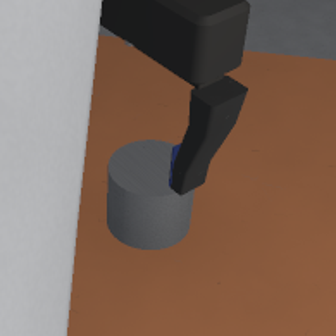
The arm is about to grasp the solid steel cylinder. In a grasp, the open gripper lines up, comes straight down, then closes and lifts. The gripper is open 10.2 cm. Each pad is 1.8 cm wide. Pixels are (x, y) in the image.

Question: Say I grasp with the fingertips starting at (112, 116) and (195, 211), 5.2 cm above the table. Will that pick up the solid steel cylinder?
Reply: No.
